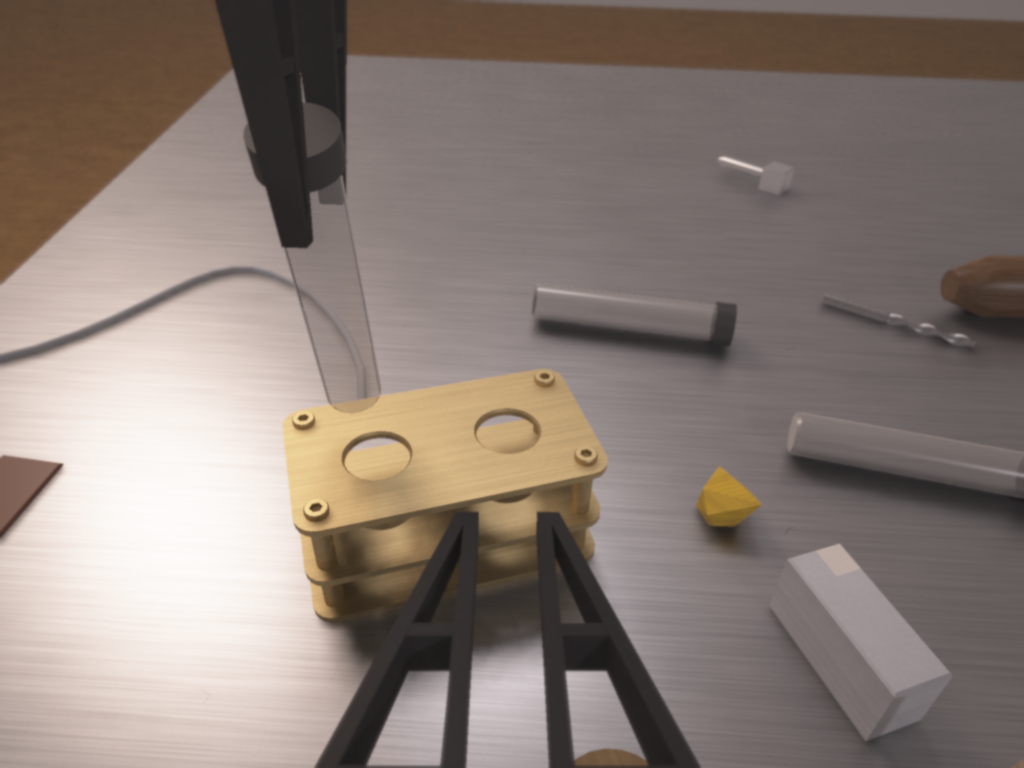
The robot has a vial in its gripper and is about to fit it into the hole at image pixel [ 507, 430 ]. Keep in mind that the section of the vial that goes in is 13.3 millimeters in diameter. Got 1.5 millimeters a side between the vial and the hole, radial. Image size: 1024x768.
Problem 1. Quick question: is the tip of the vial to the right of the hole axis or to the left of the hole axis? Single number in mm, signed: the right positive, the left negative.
-37.7
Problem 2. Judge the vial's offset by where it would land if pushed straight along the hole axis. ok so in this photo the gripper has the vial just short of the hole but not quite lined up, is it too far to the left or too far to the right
too far to the left
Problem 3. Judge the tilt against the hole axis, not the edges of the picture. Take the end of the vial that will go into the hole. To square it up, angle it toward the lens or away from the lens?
Toward the lens
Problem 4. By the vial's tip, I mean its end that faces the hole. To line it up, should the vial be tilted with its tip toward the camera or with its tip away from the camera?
Tilt it 14.2° with its tip toward the camera.
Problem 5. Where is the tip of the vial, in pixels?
(354, 393)
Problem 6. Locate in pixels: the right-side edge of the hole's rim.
(538, 428)
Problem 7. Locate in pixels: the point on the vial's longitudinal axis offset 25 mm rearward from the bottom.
(338, 325)
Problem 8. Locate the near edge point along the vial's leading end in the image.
(354, 413)
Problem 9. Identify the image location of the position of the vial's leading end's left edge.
(329, 394)
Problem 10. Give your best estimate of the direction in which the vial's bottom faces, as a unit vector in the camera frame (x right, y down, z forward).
[-0.02, 0.59, 0.80]
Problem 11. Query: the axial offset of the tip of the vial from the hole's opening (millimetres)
13.1
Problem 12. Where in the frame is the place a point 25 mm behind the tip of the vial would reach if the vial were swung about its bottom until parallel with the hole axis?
(342, 307)
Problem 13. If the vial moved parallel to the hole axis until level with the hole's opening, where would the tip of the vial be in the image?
(359, 432)
